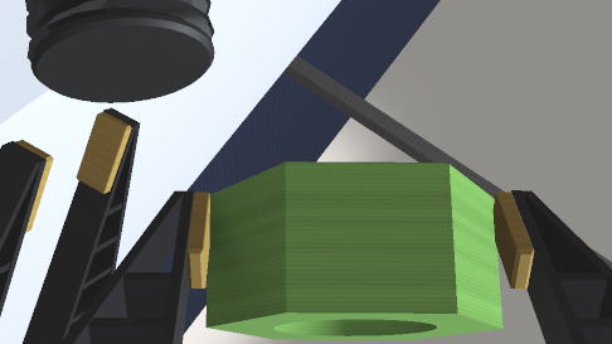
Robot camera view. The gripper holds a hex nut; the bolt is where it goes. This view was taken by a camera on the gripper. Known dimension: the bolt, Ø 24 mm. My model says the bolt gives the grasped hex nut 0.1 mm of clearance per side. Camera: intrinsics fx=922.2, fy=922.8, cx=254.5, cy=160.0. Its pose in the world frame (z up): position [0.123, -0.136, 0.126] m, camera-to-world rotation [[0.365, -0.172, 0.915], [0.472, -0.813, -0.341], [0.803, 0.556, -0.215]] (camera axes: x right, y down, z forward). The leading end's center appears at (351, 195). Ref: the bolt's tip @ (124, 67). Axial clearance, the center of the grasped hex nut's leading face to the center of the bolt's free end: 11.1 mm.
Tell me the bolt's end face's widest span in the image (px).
173 px
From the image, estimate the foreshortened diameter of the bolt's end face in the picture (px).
77 px
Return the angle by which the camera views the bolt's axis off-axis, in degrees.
64°
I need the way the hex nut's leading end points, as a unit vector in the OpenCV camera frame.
[0.00, -0.96, 0.28]
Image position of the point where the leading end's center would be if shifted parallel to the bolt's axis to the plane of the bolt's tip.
(339, 129)
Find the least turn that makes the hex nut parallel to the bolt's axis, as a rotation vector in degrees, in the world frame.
[-8, 3, -3]
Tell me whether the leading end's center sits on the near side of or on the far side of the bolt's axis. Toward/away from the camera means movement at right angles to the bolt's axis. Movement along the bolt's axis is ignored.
far side
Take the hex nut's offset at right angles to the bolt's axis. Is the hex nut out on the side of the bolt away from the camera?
Yes
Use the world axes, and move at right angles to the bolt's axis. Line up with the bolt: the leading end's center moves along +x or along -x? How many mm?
-x, 37.7 mm
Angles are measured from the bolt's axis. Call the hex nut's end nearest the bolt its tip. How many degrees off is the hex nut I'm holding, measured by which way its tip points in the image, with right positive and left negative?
8°
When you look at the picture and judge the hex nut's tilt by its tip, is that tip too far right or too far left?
The tip is too far right.
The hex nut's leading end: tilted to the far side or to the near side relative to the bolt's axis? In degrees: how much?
near side, 3°
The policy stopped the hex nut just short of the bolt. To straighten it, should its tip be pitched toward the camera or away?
Its tip should be pitched away from the camera.
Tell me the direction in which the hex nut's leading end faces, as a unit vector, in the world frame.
[0.42, 0.69, -0.59]
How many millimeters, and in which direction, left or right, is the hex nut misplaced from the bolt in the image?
28.9 mm, right
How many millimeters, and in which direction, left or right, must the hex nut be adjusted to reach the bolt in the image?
28.9 mm, left
